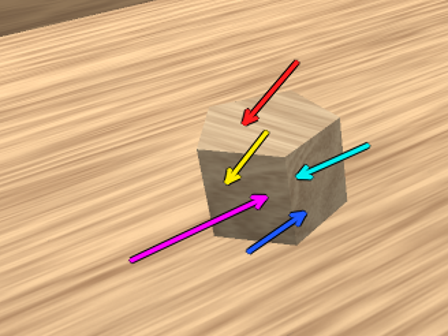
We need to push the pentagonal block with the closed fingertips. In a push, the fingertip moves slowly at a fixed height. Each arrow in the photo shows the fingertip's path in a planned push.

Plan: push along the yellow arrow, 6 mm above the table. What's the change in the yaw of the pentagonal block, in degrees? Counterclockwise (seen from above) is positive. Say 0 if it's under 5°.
25
